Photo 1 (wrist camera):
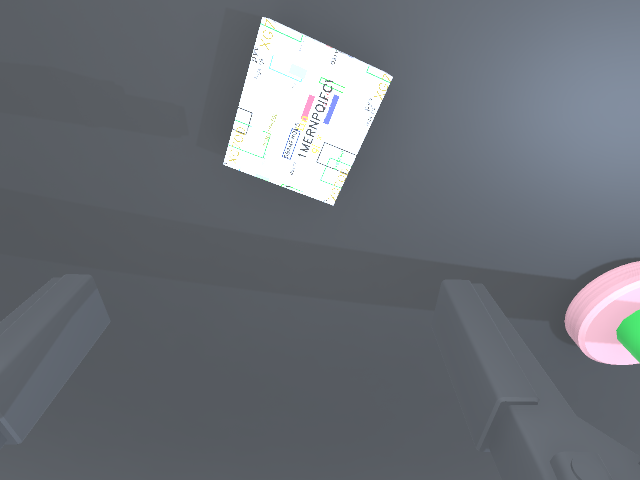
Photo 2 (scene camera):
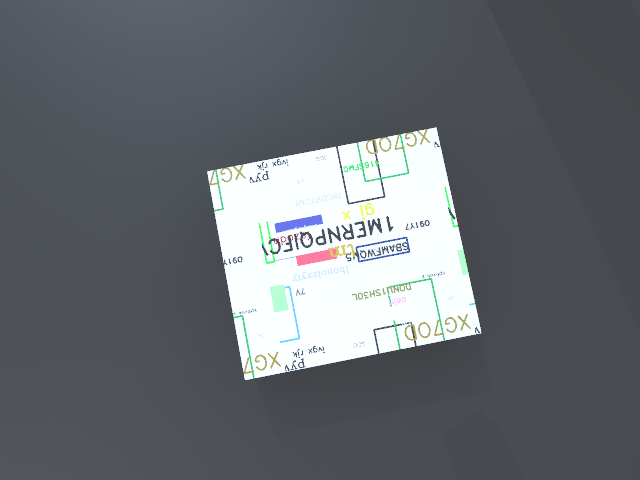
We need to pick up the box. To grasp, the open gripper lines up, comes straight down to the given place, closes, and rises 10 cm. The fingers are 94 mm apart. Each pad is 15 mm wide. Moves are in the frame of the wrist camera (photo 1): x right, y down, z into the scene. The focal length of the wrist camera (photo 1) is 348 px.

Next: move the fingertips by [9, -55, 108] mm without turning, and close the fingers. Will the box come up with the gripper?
No.

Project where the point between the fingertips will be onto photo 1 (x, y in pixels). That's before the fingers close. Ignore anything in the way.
[311, 177]

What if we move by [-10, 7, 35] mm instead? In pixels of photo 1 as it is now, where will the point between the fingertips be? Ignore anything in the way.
[255, 302]

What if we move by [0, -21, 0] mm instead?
[269, 227]

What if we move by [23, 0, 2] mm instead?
[349, 300]

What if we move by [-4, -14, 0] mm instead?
[253, 252]
